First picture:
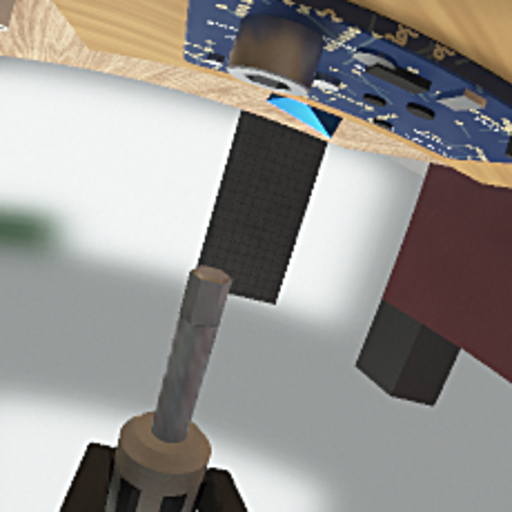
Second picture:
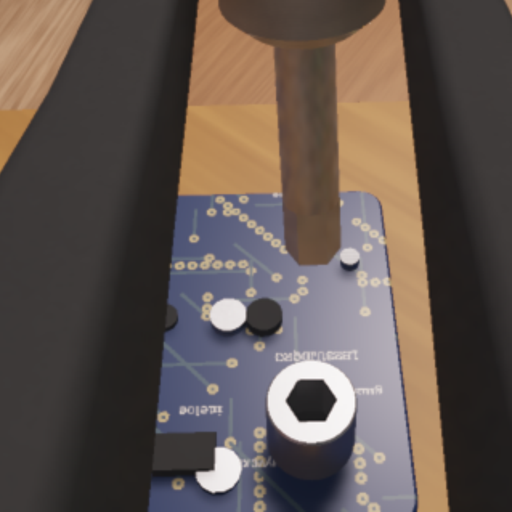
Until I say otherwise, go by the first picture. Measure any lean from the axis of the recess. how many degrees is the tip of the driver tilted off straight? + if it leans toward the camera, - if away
+10°
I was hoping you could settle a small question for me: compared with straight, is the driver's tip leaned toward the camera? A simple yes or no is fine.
Yes
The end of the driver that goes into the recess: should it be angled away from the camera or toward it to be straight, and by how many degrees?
Away from the camera, 10°
